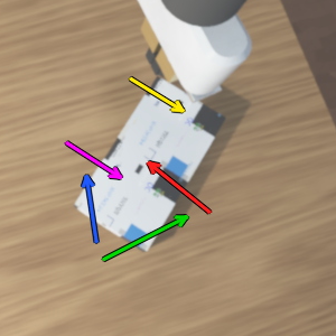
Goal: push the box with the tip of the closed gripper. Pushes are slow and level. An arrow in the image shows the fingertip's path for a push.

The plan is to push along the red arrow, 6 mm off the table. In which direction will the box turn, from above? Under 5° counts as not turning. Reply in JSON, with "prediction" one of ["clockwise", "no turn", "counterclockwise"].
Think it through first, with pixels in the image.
The push goes from (209, 211) to (149, 163).
In the image, it goes mostly left.
The center of mass is at (150, 162).
The push's line passes through the center of mass.
Pushing left, through the center of mass, slides it with almost no turn.
Answer: {"prediction": "no turn"}
